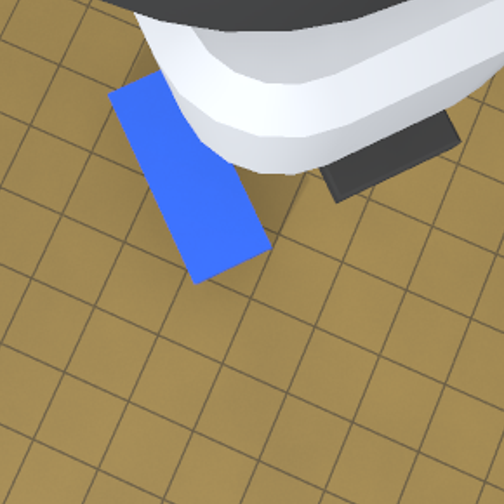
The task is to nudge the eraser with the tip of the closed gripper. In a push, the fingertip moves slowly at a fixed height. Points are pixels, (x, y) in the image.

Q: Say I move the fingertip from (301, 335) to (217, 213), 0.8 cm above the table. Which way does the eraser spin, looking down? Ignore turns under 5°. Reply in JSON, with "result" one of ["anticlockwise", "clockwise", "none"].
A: {"result": "none"}
